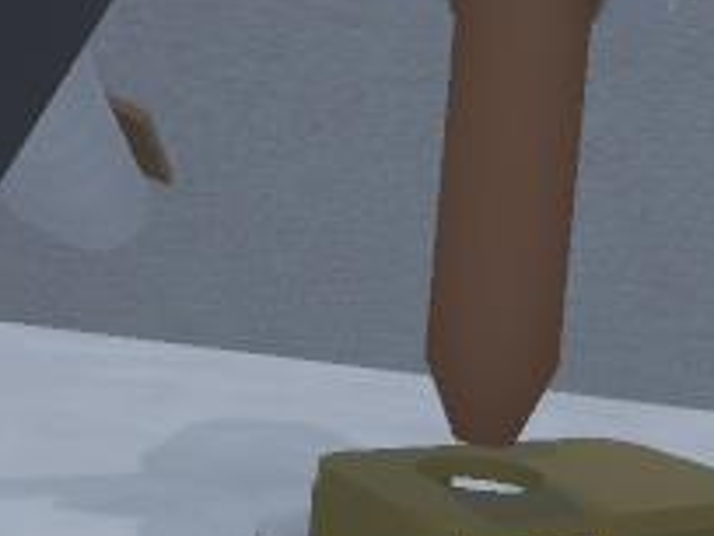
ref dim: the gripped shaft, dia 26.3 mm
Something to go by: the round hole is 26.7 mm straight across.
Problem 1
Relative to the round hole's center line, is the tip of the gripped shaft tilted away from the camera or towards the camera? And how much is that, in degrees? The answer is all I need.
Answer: 0.0°
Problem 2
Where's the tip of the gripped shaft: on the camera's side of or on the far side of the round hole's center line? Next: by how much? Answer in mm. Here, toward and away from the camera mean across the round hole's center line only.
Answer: Hard to tell from this view: probably between 6.0 mm to the camera's side and 6.0 mm to the far side. I'd look again from closer, or from another side.
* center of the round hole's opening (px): (480, 472)
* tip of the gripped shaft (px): (483, 440)
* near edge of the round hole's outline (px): (479, 489)
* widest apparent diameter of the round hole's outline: 136 px
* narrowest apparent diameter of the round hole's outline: 32 px
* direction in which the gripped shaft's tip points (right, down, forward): [-0.08, 0.99, 0.06]
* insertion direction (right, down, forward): [-0.08, 0.99, 0.06]
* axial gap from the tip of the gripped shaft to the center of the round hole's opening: 6.5 mm
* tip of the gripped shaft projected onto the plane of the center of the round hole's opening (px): (480, 472)
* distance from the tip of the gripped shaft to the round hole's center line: 0.0 mm
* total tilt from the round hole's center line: 0.0°
